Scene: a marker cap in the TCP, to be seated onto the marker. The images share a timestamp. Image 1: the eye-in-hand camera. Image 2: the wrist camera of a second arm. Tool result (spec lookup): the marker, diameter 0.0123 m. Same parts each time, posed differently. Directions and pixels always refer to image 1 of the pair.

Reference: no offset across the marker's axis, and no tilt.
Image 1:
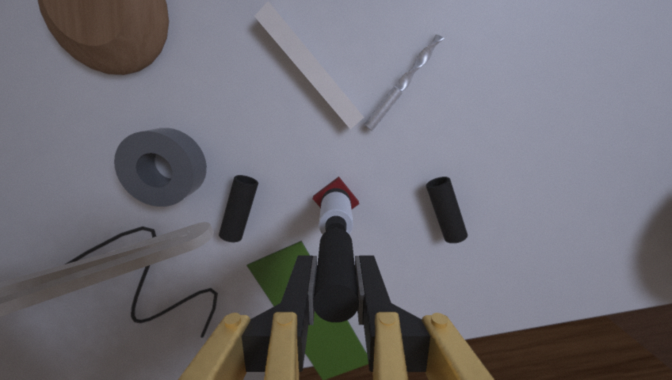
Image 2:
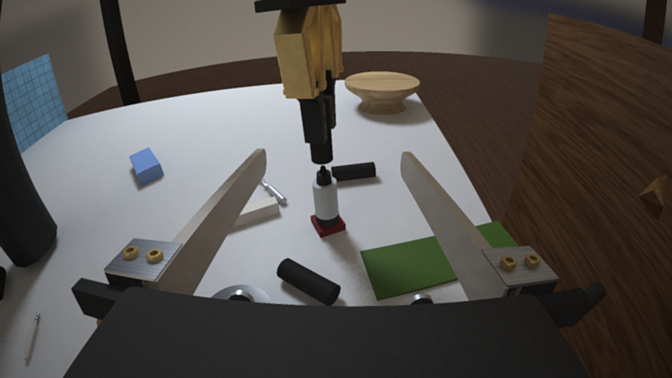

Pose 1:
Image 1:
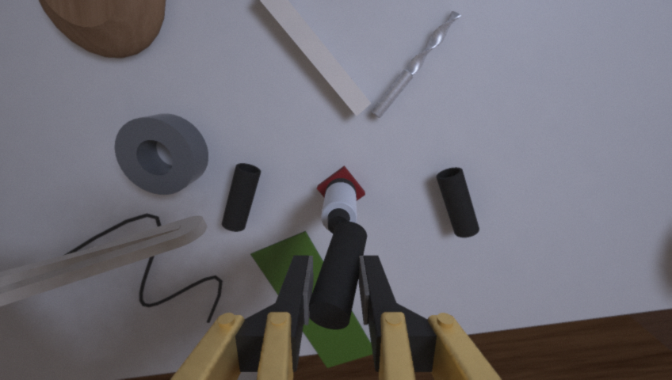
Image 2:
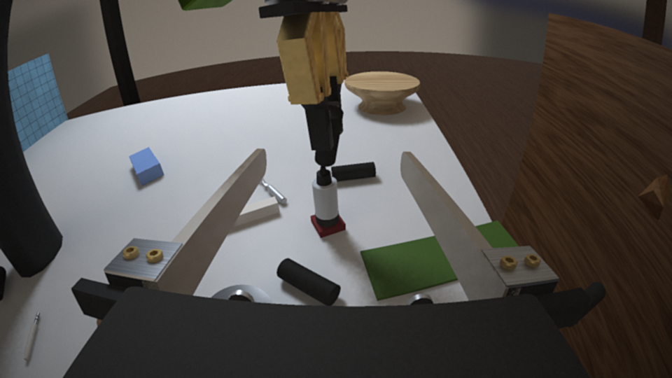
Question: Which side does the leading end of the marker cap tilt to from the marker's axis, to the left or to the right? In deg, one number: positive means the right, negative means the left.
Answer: +10
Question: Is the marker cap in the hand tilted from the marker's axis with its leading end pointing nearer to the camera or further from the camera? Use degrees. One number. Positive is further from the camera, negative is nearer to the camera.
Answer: -13
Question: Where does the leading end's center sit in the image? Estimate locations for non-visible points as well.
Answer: [350, 233]
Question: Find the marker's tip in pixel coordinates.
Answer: [337, 231]
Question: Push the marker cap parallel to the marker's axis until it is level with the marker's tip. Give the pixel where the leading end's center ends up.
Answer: [350, 231]

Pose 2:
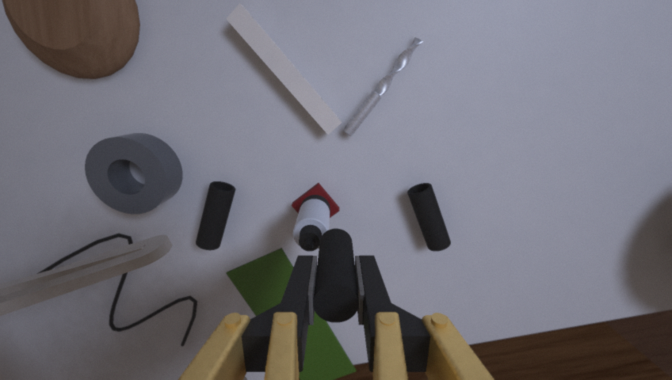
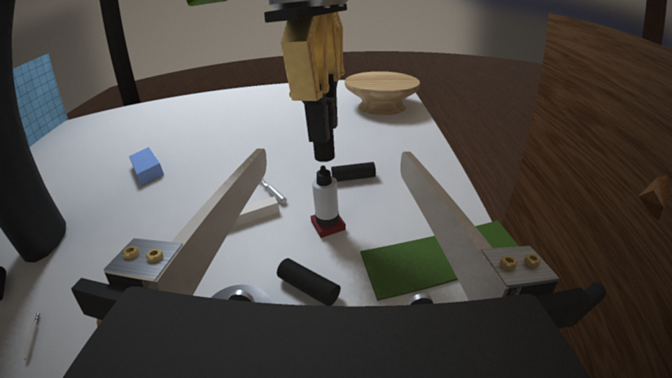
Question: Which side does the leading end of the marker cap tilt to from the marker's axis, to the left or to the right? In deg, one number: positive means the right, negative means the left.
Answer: 0
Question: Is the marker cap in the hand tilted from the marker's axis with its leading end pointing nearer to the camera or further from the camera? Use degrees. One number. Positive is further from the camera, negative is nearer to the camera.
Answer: 0
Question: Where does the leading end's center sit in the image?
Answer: [335, 242]
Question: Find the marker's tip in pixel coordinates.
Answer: [308, 247]
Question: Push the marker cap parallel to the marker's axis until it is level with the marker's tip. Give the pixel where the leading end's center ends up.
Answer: [335, 242]
